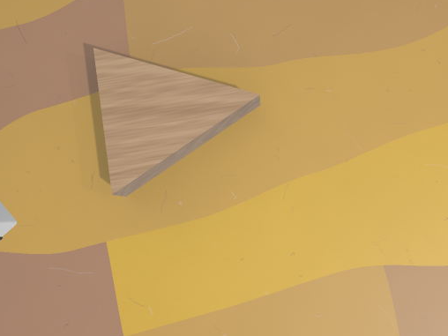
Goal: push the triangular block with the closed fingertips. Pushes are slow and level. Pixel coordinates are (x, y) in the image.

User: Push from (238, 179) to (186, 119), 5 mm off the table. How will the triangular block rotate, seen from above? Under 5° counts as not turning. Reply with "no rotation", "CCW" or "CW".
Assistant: CCW
